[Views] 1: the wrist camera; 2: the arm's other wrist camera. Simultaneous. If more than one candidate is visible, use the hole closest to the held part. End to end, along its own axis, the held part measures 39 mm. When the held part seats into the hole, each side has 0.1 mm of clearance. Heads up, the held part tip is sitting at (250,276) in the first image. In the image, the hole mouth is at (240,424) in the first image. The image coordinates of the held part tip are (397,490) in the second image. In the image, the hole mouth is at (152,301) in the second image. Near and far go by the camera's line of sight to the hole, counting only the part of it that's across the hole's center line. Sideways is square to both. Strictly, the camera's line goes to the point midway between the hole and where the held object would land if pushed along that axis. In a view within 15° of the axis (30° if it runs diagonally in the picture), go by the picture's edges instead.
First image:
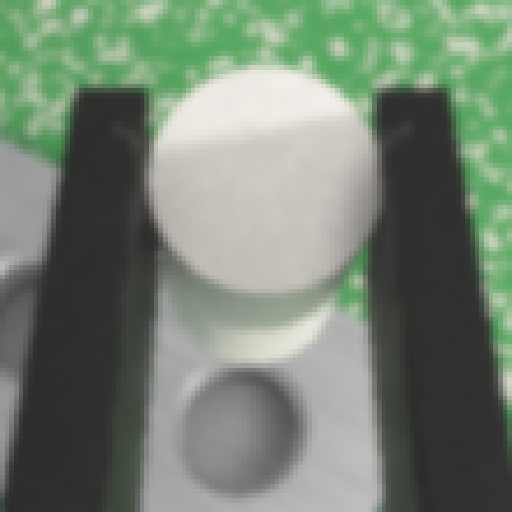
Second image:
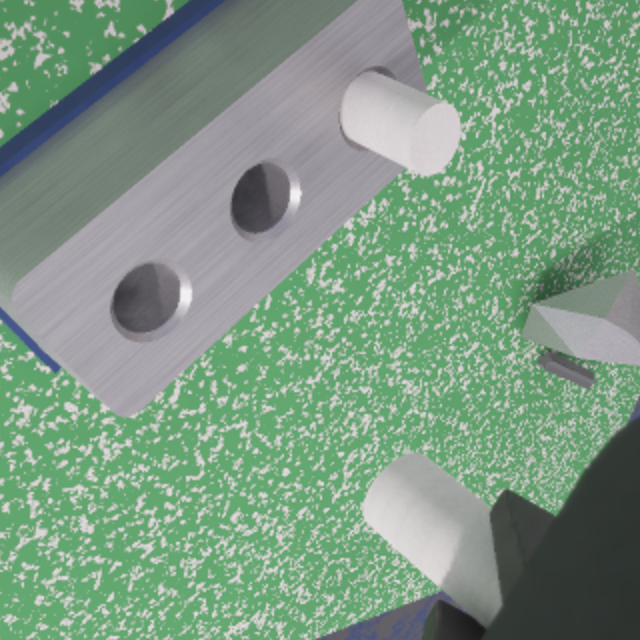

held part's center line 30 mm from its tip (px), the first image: (261,206)
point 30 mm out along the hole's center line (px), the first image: (236,395)
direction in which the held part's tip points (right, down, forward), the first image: [-0.04, 0.34, 0.94]
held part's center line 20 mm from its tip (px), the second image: (473,553)
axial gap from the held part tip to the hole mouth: 75.0 mm
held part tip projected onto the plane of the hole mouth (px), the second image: (165,315)
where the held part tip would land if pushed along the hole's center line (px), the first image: (254,389)
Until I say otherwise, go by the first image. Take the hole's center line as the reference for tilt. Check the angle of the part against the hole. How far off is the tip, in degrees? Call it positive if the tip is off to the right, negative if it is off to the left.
-2°
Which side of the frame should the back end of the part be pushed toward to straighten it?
Left
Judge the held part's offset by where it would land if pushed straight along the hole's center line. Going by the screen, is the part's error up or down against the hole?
The error is up on the screen.
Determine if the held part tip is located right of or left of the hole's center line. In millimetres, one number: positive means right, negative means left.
2.0
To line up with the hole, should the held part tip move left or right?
left
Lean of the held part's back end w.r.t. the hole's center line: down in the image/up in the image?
down
